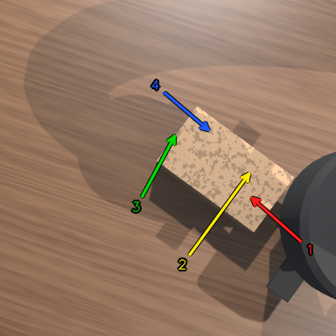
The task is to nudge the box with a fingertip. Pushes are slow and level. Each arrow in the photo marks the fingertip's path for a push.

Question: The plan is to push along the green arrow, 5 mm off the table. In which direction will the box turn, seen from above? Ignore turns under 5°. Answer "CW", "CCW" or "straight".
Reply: CW
